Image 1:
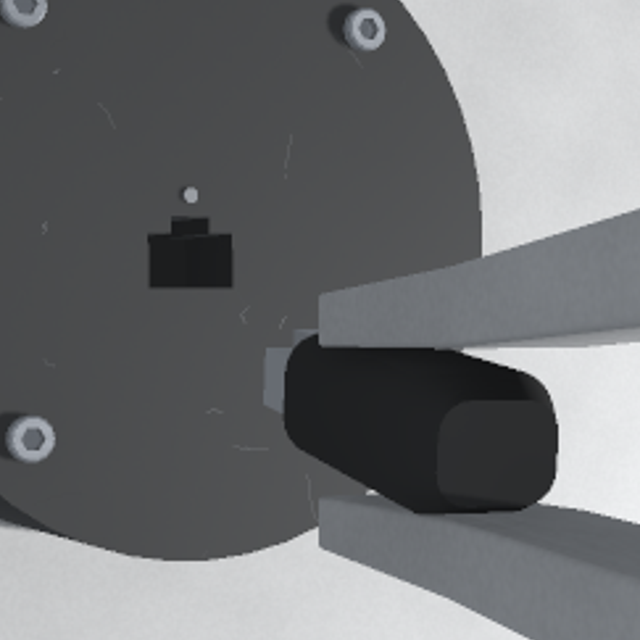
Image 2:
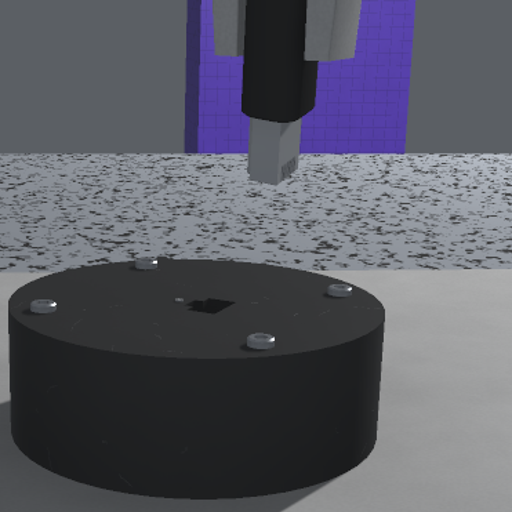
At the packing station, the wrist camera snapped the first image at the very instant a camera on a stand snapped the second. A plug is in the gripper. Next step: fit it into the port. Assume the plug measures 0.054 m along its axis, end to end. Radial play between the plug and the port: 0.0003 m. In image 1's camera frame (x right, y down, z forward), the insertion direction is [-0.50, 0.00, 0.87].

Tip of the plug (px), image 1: (311, 375)
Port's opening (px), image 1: (191, 260)
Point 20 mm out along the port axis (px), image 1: (260, 255)
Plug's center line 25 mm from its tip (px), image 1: (385, 406)
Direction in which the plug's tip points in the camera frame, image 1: [-0.32, -0.10, 0.94]
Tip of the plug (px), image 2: (274, 175)
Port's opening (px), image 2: (211, 306)
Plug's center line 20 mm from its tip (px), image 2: (279, 87)
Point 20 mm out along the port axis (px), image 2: (213, 222)
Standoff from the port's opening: 0.032 m
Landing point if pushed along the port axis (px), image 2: (268, 314)
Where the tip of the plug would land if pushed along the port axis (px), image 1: (193, 370)
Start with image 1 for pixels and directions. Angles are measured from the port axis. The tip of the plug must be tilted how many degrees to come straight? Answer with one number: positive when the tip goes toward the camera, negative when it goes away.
+11°
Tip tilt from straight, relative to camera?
11° away from the camera.
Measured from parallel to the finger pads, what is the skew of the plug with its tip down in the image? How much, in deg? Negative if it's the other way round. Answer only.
-6
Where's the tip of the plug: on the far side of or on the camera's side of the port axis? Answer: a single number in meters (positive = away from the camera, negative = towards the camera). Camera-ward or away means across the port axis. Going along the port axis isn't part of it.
0.000
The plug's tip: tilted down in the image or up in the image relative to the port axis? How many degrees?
6 degrees up
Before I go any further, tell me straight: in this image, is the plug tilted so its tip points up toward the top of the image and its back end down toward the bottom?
Yes
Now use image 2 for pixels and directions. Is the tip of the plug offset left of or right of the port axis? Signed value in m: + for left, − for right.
-0.013
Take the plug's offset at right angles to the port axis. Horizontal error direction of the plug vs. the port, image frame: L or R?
R
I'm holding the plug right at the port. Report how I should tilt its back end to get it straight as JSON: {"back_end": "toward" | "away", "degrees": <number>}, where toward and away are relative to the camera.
{"back_end": "away", "degrees": 13}
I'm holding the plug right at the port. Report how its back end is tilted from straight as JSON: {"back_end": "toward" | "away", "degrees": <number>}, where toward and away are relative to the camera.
{"back_end": "toward", "degrees": 13}
